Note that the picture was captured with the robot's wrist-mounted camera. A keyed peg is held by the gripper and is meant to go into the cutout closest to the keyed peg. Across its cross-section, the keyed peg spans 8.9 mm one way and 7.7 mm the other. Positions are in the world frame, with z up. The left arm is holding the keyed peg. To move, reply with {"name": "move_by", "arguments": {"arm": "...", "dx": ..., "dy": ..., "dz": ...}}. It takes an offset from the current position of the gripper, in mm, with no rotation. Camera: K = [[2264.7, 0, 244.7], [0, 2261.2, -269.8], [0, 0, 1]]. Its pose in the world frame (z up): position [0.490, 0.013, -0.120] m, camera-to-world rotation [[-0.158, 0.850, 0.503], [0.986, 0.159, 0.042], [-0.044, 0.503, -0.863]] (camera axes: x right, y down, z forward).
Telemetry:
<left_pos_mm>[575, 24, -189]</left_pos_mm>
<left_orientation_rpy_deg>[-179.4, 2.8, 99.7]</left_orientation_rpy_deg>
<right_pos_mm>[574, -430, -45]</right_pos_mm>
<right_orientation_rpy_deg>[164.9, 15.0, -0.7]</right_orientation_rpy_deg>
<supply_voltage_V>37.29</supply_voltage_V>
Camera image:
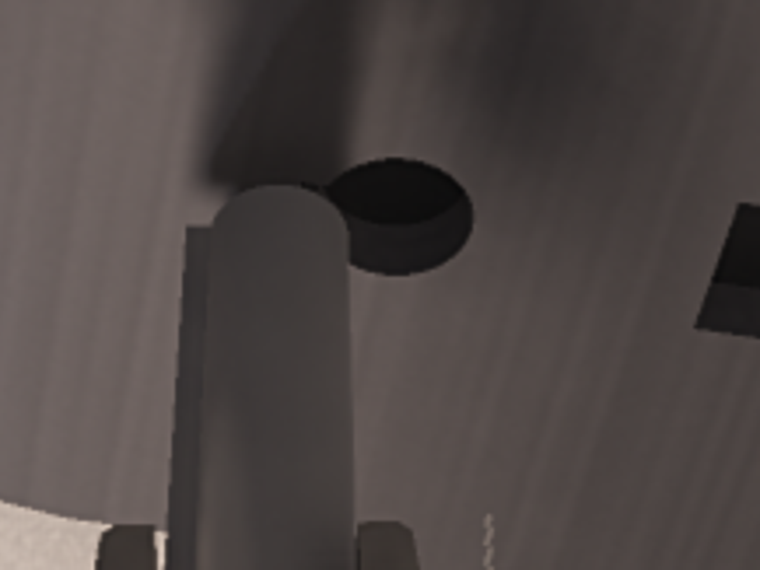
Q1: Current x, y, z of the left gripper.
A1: [575, 24, -189]
